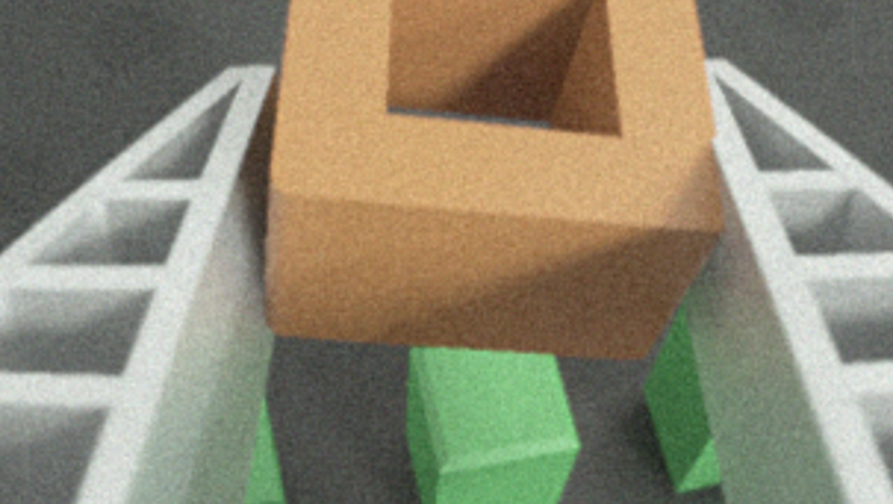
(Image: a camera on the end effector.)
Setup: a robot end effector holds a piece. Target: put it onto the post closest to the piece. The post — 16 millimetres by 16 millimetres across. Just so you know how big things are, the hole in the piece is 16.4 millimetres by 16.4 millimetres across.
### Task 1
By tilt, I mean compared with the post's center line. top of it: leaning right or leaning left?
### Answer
right
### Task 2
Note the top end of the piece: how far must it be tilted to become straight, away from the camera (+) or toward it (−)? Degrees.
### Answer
-2°
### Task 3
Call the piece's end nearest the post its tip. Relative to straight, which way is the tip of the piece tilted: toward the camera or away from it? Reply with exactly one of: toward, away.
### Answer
toward
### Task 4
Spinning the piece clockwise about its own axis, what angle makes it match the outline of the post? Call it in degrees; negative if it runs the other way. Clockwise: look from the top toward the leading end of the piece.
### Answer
-12
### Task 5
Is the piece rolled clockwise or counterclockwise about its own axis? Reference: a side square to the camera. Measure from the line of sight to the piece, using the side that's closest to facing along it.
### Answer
Counterclockwise
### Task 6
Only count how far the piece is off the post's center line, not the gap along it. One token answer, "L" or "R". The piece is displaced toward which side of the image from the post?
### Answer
L
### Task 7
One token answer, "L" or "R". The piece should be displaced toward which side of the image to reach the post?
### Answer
R
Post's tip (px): (494, 392)
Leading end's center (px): (459, 189)
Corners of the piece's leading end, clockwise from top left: (293, 36), (618, 71), (650, 362), (262, 335)
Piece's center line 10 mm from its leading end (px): (480, 115)
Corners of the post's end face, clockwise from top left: (423, 349), (537, 330), (567, 435), (448, 457)
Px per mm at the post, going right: 8.9
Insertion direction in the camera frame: [-0.10, 0.59, 0.80]
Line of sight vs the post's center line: 25°
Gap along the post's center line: 39 mm
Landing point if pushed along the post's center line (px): (438, 383)
